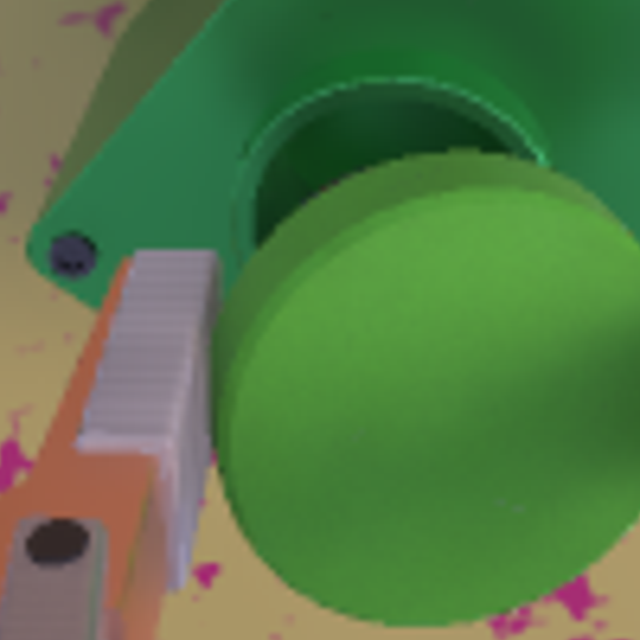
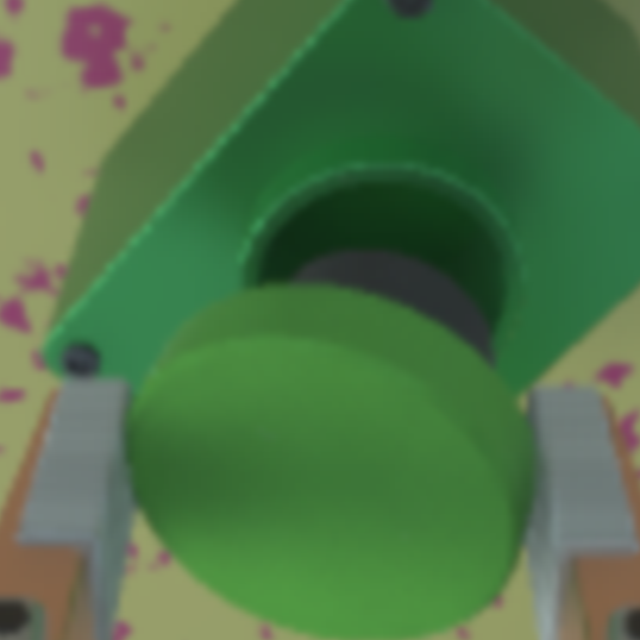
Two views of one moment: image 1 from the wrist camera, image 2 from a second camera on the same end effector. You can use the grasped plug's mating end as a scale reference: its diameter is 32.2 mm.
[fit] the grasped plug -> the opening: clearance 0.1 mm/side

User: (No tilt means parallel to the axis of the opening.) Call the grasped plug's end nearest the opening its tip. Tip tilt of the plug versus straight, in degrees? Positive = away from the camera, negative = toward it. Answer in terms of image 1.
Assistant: +7°

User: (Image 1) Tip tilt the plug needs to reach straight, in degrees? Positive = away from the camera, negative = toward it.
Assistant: -7°

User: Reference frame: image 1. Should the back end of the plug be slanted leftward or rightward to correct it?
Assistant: It should be slanted leftward.
